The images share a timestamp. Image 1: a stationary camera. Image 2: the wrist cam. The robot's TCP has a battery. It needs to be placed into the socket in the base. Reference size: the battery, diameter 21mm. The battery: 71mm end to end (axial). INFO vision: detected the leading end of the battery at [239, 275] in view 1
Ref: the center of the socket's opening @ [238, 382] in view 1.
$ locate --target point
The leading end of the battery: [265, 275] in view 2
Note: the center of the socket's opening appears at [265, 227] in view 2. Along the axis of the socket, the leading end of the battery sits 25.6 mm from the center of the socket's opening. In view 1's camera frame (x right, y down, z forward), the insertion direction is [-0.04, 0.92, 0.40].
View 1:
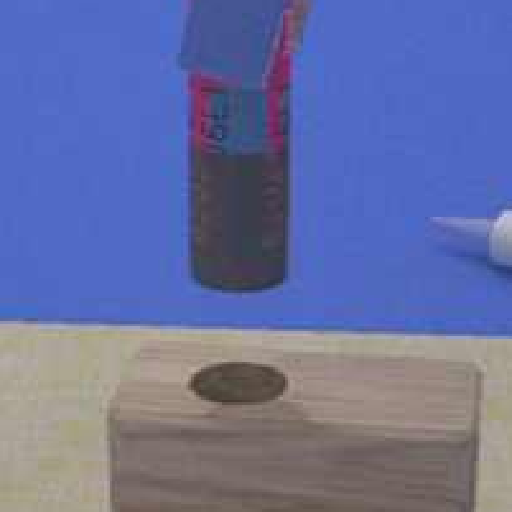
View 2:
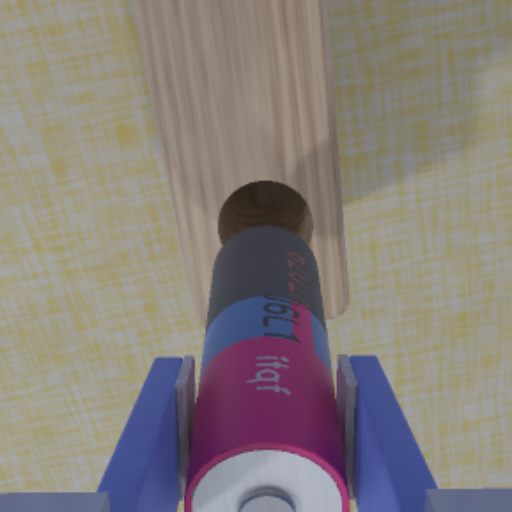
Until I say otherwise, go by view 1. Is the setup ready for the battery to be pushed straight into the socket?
Yes. It's lined up and straight, so push it straight in.
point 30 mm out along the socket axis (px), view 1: [238, 255]
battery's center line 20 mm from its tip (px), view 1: [239, 186]
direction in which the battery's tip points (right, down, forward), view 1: [-0.05, 0.92, 0.40]
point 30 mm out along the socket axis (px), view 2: [265, 286]
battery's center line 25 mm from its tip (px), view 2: [265, 336]
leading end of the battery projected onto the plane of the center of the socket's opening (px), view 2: [265, 226]
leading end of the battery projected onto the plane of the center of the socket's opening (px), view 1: [239, 383]
